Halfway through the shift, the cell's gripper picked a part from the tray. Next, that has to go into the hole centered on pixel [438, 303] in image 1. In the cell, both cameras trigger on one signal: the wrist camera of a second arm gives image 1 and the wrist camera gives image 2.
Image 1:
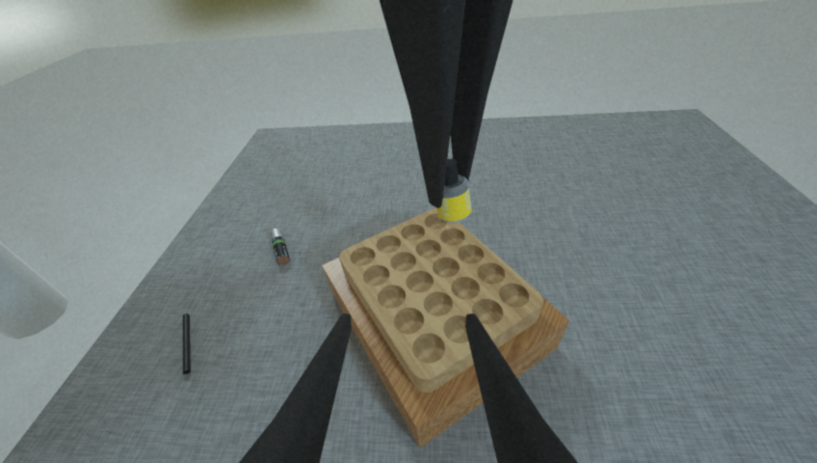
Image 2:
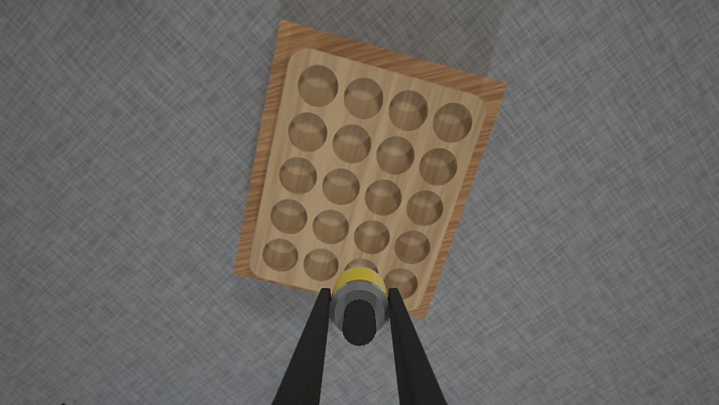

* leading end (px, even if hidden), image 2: [359, 290]
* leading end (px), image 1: [455, 215]
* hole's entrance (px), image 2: [330, 227]
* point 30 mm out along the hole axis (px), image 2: [326, 245]
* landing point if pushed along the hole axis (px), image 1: [453, 289]
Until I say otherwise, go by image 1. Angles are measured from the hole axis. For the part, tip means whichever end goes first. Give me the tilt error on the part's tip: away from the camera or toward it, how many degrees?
Toward the camera, 7°
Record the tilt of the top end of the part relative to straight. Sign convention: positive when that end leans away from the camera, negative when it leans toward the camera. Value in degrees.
7°
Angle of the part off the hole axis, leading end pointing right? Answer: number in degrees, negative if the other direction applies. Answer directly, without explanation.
8
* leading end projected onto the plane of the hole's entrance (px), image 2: [359, 228]
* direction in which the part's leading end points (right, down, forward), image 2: [0.00, -0.09, 1.00]
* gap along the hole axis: 76.1 mm
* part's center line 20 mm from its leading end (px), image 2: [359, 308]
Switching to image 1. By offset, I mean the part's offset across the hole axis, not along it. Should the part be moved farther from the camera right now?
No
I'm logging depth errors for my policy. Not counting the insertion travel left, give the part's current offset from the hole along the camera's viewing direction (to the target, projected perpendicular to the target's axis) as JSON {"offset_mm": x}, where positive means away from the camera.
{"offset_mm": 13.1}
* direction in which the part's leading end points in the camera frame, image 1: [0.21, 0.79, 0.58]
